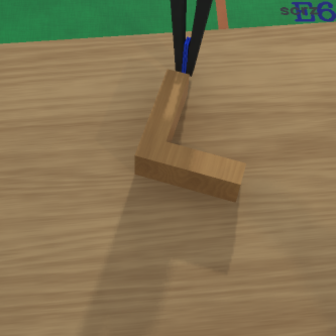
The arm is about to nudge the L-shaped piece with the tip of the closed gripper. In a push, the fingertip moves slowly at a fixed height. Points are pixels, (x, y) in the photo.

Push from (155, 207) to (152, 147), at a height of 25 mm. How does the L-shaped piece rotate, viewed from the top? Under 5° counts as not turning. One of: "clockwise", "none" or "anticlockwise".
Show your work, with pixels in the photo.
In the photo, it goes mostly up.
The center of mass is at (178, 143). Projected to the push's height, it's at (178, 137).
The push's line passes left of the center of mass.
Pushing up, left of the center of mass, turns it clockwise.
Answer: clockwise
